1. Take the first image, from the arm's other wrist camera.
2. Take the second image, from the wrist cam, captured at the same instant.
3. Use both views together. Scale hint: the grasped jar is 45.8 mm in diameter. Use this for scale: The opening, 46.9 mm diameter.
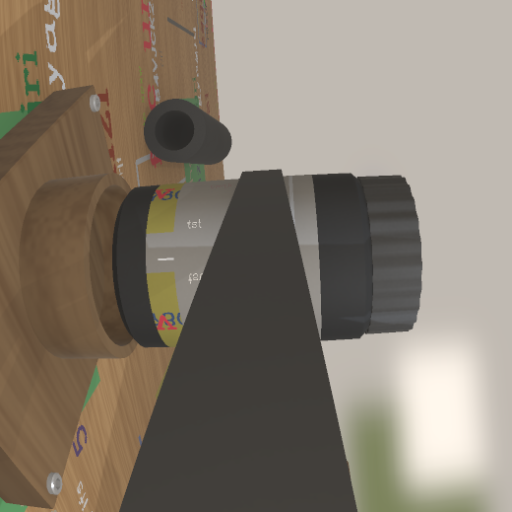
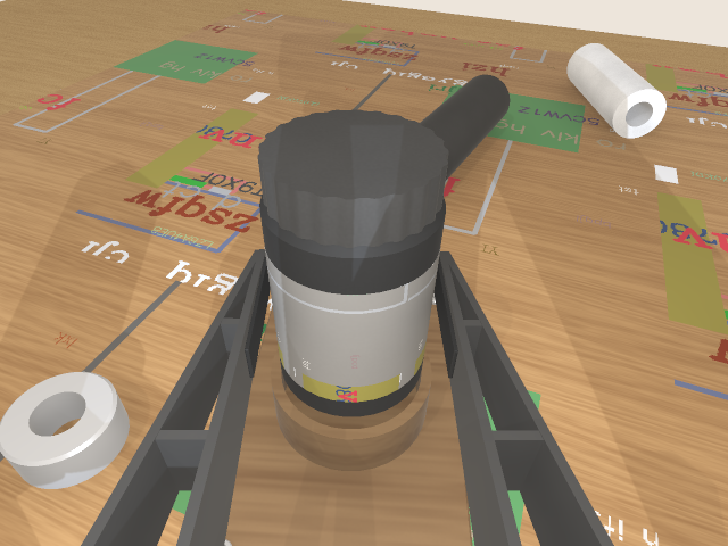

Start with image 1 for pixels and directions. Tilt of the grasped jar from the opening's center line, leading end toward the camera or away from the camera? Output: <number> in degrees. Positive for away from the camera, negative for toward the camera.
0.0
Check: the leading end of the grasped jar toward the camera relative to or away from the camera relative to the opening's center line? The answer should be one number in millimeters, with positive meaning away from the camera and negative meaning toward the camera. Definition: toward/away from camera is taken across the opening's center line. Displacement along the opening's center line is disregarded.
-1.0
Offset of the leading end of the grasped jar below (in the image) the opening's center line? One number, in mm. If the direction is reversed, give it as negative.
0.9
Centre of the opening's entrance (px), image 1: (121, 265)
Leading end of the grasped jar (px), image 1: (137, 267)
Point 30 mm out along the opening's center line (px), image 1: (221, 259)
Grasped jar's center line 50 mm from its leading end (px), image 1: (313, 258)
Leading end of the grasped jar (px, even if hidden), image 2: (351, 359)
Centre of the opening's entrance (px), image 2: (351, 367)
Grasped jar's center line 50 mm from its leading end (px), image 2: (352, 236)
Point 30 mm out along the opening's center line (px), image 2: (352, 303)
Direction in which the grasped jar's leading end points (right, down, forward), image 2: [-0.02, 0.76, 0.65]
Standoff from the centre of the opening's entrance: 5.5 mm
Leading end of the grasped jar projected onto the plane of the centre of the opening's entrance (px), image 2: (351, 370)
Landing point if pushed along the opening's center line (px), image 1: (120, 268)
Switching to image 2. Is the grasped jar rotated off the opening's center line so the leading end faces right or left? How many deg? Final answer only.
0.0°
